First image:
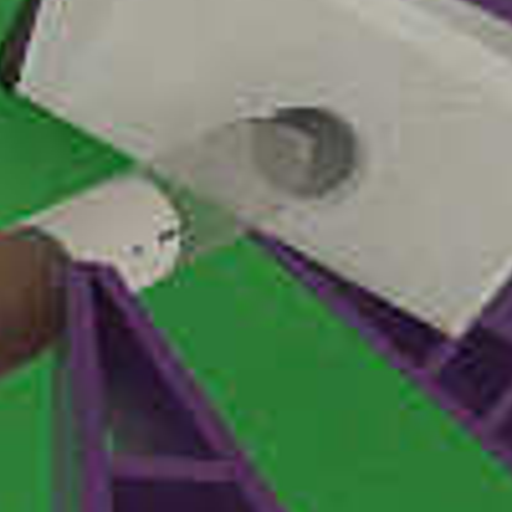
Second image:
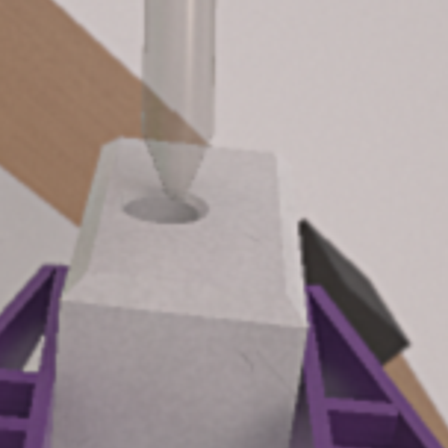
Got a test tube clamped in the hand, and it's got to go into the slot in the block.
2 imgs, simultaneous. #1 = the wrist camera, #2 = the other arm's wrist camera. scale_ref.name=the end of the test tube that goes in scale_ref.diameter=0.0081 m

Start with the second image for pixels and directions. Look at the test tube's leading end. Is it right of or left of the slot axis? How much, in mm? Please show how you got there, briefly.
Tip at (176, 197), slot at (162, 205)
Gap along the axis ≈ 0.7 mm
Pushed straight in, it lands at (175, 203)
Its miss has a component of 12.6 px right
Scale that way ≈ 8.87 px/mm
Offset = 12.6 / 8.87 = 1.4 mm
So: right, 1.4 mm

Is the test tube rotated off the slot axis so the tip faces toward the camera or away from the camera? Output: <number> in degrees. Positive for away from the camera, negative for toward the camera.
-29
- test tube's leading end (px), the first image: (302, 144)
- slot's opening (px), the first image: (303, 158)
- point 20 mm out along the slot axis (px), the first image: (298, 286)
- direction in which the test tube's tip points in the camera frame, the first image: [0.62, -0.26, 0.74]
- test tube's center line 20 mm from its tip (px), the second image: (179, 23)
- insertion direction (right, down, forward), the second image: [-0.05, 0.90, 0.44]
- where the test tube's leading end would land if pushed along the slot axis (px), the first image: (302, 140)
